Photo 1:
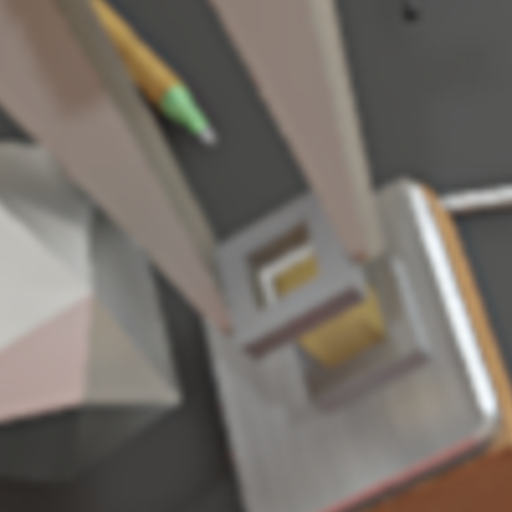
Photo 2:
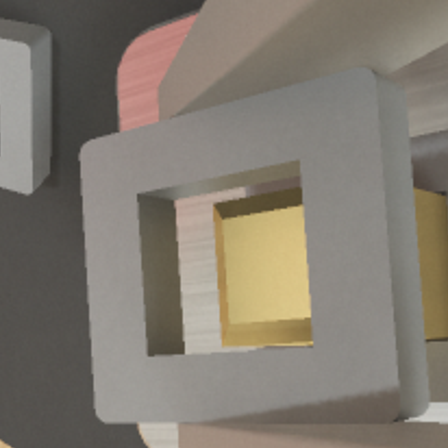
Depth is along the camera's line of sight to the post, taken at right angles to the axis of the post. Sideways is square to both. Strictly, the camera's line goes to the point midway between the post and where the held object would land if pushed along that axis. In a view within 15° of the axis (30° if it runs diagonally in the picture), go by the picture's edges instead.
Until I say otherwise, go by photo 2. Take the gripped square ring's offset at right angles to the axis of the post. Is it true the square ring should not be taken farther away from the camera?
Yes
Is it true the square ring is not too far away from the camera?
No
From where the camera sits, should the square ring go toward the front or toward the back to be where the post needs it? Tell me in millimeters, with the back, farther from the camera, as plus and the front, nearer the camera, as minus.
-1 mm
